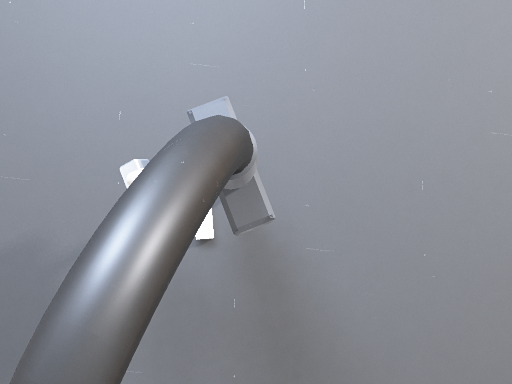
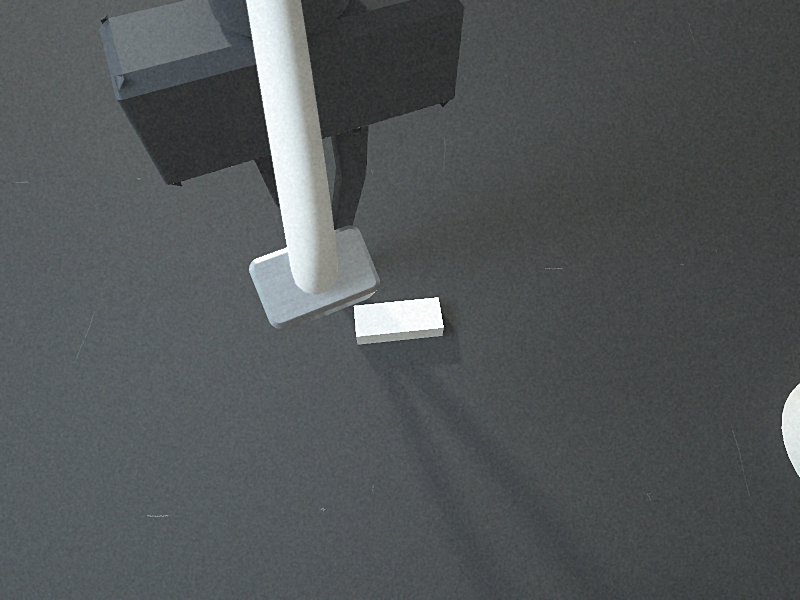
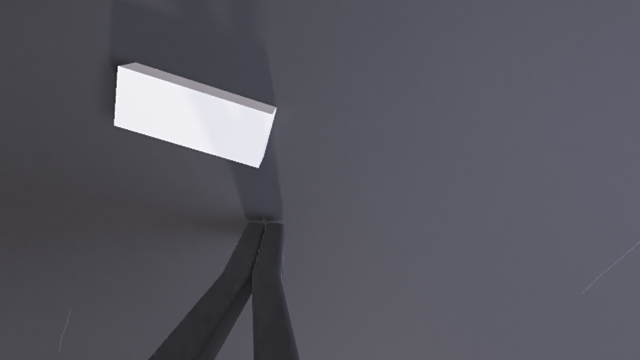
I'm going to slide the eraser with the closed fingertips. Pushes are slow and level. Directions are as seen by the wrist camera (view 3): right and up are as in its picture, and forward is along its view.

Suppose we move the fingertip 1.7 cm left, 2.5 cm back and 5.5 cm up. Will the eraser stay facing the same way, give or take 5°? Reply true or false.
false

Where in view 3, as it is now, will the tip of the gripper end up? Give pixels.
(204, 85)

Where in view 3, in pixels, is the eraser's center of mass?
(198, 116)
